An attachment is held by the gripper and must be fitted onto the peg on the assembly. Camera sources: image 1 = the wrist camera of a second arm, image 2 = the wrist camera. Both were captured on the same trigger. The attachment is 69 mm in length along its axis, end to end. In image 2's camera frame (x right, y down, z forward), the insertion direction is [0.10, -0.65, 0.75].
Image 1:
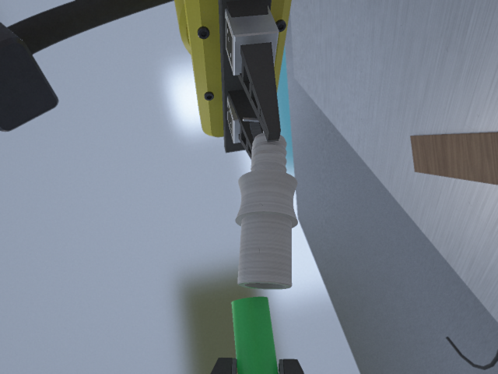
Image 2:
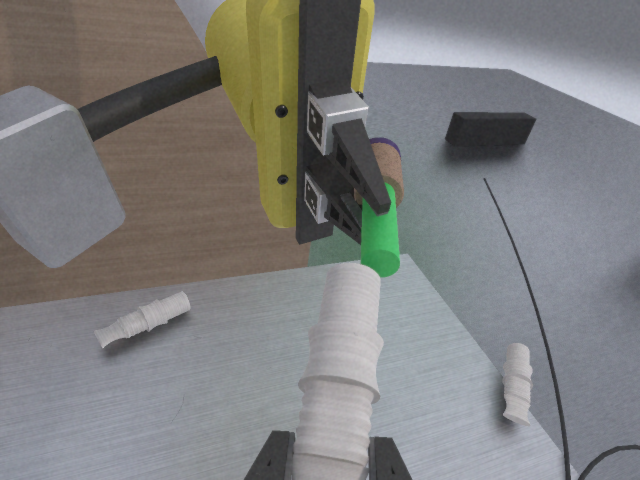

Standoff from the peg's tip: 2.6 mm
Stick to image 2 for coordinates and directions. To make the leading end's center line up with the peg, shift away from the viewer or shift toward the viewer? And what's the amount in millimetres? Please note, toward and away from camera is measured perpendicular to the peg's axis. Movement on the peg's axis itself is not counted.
Toward, 4.1 mm
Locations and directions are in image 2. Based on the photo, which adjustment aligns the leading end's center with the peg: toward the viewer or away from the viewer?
Toward
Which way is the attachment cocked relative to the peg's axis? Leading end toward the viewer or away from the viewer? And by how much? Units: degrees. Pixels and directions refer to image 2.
Toward, 9.3°
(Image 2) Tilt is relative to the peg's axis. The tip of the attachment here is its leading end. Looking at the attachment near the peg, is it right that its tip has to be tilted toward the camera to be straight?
No
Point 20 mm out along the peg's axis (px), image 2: (381, 315)
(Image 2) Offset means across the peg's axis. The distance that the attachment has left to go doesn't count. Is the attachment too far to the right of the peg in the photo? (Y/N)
N
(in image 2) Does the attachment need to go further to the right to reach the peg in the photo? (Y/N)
Y
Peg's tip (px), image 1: (249, 300)
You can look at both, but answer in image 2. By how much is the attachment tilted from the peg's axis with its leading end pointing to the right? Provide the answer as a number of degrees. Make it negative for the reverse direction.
4.3
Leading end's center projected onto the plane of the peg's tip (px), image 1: (265, 294)
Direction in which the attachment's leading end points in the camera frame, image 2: [0.16, -0.76, 0.62]
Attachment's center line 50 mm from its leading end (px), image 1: (268, 150)
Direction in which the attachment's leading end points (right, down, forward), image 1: [-0.05, 0.91, -0.42]
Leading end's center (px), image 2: (353, 278)
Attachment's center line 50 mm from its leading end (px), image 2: (330, 451)
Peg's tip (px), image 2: (380, 264)
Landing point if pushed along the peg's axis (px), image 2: (353, 272)
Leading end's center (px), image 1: (264, 286)
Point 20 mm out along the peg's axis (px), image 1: (243, 242)
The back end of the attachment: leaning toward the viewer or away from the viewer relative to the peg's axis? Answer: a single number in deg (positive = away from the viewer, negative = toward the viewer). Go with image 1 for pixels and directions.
-2.8
